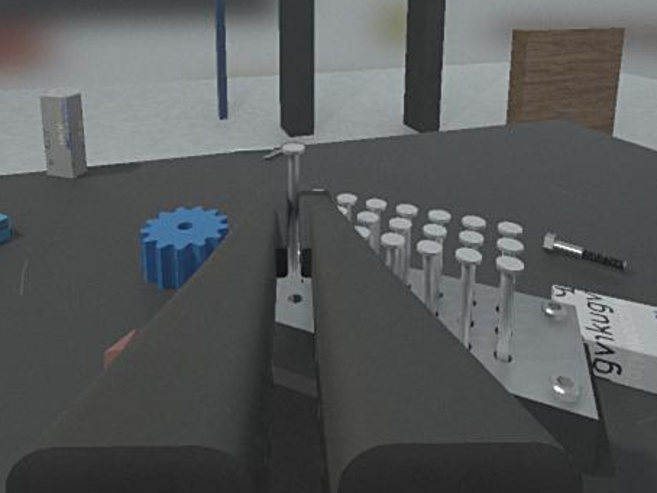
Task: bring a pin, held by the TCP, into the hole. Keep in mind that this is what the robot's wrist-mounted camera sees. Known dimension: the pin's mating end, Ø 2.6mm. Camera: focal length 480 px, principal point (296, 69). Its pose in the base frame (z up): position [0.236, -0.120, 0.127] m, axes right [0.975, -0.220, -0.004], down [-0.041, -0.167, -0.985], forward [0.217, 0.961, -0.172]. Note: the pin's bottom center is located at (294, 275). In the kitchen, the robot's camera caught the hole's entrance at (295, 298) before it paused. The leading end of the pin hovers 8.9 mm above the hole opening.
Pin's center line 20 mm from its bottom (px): (293, 206)
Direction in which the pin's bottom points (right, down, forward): [0.00, 0.99, 0.17]
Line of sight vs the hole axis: 55°
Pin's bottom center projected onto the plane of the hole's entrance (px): (294, 305)
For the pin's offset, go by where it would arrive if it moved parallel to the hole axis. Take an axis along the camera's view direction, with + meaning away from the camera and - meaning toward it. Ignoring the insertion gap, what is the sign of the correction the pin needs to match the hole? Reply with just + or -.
+
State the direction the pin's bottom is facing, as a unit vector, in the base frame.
[0.00, 0.00, -1.00]
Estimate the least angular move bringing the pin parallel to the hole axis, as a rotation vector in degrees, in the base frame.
[0, 0, 0]
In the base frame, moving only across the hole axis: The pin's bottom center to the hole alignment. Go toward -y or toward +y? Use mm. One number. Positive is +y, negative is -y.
2.9
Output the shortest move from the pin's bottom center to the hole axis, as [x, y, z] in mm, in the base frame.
[0.9, 2.9, 0.0]
